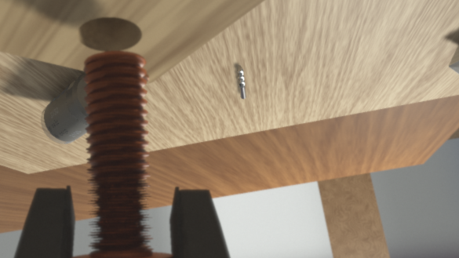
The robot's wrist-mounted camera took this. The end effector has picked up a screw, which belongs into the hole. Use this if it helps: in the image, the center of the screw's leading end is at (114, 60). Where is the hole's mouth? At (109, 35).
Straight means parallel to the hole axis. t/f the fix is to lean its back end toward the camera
true
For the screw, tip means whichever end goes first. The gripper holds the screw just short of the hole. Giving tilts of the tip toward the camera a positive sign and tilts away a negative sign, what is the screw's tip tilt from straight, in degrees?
+10°
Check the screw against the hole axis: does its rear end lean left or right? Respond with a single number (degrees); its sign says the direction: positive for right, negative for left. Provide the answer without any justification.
2
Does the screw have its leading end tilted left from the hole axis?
yes
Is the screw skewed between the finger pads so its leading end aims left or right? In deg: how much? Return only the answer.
left, 2°
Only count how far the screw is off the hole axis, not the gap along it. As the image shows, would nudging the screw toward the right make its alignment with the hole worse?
Yes
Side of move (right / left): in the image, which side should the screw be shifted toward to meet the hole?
Left
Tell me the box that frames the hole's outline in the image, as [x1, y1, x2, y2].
[76, 17, 141, 51]
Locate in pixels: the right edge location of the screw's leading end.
(143, 59)
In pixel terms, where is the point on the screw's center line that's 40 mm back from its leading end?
(120, 220)
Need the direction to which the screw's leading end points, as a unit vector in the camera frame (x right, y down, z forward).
[-0.03, -0.99, 0.11]
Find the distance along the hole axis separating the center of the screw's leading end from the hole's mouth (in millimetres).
7 mm
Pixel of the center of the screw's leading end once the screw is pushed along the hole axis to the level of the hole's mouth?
(114, 34)
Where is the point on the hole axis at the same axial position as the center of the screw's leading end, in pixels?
(109, 61)
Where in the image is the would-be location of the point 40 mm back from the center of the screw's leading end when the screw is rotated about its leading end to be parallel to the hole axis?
(114, 218)
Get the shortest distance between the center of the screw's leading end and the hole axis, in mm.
1 mm
